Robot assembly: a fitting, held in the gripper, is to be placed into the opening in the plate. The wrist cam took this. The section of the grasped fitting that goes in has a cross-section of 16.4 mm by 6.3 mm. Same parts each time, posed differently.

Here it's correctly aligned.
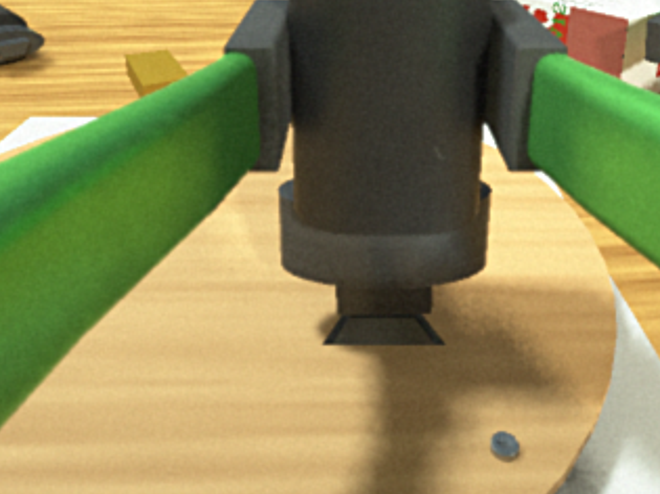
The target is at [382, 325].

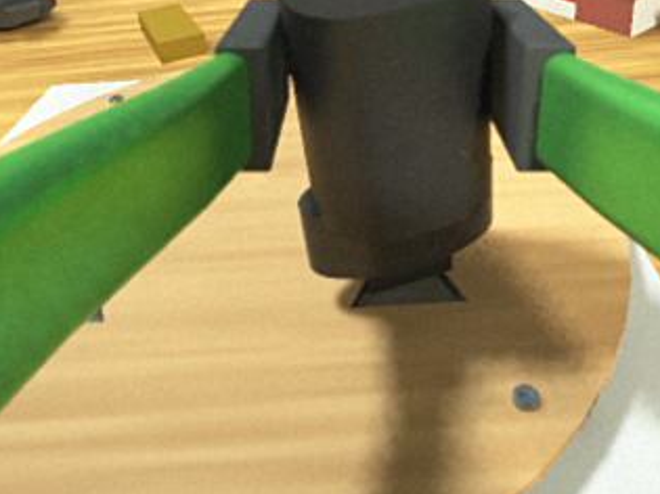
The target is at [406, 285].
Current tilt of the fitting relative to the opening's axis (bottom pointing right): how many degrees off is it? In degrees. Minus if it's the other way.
2

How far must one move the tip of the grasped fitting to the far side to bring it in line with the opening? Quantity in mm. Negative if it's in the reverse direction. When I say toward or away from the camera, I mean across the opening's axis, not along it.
-2.1

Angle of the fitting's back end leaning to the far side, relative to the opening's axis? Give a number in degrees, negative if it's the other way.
-5

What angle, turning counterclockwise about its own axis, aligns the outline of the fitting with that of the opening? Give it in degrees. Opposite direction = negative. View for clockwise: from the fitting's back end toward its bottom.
-15

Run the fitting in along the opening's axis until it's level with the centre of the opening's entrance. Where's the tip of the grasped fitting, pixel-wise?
[406, 276]

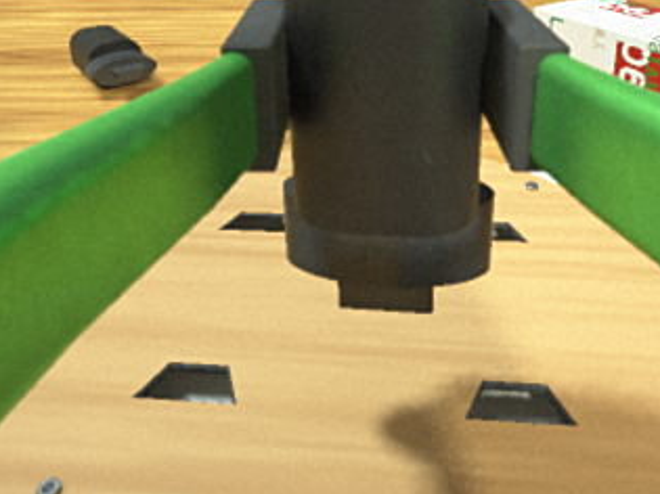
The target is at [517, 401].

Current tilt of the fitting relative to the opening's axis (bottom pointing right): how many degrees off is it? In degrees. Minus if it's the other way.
0

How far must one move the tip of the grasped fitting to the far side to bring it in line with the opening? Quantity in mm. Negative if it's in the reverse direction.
8.5

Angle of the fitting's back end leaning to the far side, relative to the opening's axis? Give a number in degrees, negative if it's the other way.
0

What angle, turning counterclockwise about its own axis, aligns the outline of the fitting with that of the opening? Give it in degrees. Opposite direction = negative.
1

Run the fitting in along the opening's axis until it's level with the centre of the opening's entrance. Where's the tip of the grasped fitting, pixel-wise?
[386, 421]

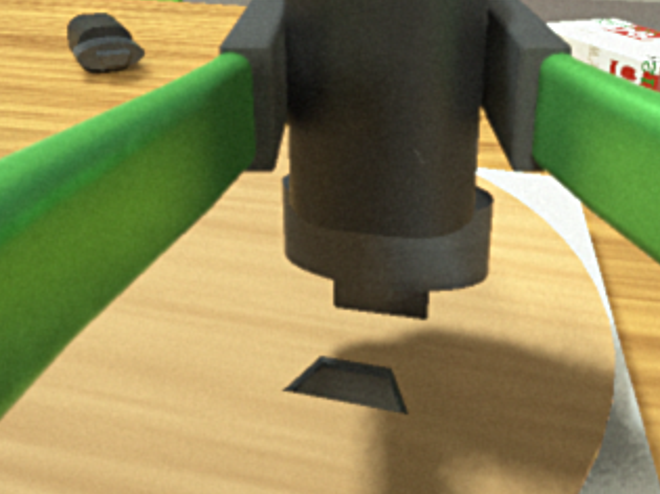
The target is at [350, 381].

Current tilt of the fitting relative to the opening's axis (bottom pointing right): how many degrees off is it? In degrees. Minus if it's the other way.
2

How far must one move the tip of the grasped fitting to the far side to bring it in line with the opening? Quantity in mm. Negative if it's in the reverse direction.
-5.7

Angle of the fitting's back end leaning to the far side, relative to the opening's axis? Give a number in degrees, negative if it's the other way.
-3

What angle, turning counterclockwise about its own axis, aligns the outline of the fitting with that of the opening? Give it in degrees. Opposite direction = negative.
0

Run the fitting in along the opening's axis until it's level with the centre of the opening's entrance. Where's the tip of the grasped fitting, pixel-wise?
[379, 359]

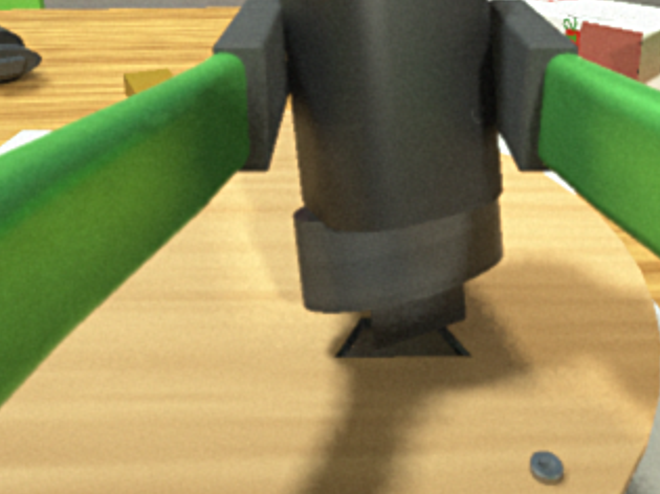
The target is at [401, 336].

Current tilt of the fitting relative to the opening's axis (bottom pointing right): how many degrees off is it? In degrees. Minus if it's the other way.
7

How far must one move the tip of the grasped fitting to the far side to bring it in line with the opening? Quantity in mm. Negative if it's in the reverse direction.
-1.5

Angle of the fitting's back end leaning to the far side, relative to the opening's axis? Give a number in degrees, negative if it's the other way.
7

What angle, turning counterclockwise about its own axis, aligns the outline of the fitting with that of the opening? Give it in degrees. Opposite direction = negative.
-22

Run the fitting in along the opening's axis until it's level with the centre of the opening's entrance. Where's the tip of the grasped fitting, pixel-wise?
[413, 330]

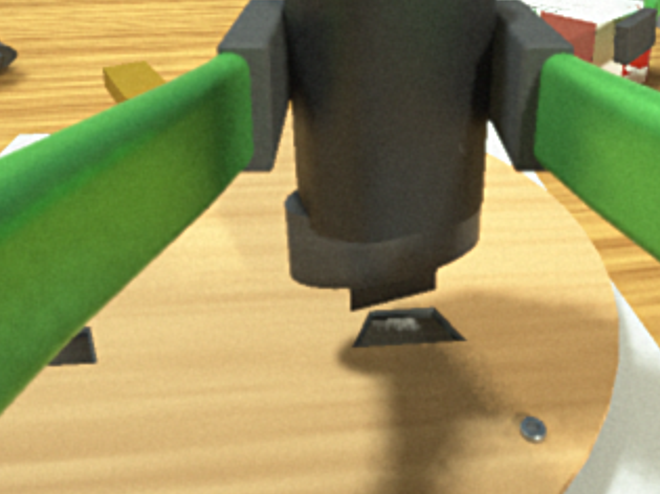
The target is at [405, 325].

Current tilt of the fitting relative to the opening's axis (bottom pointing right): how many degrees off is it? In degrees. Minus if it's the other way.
1

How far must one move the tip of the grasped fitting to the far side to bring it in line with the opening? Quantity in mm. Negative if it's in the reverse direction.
2.6

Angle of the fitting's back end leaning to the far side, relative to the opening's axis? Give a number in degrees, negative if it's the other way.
-5

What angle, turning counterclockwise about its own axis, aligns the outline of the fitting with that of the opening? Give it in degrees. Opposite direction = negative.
-13

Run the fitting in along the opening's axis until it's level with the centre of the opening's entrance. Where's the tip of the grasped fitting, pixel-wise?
[387, 334]

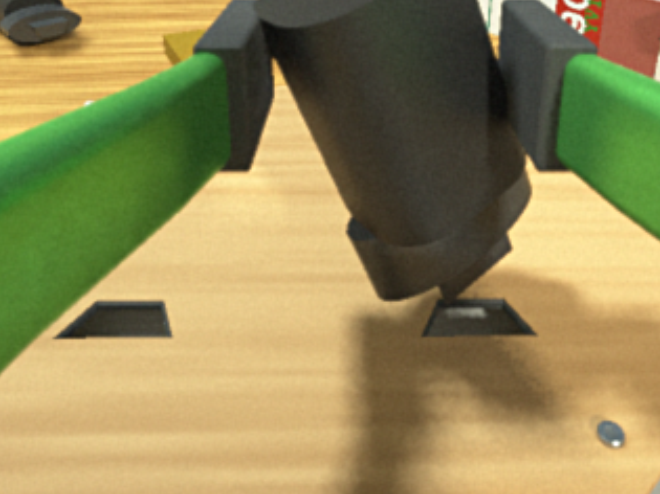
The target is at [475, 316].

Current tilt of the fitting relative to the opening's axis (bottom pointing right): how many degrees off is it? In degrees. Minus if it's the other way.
19

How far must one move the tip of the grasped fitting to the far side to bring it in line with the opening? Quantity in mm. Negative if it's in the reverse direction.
-0.7

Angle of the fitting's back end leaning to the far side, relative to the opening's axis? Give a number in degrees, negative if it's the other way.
-10

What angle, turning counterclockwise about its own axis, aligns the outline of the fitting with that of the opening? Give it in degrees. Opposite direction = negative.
-30

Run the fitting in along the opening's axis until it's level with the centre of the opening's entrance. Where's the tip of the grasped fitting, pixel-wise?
[466, 312]
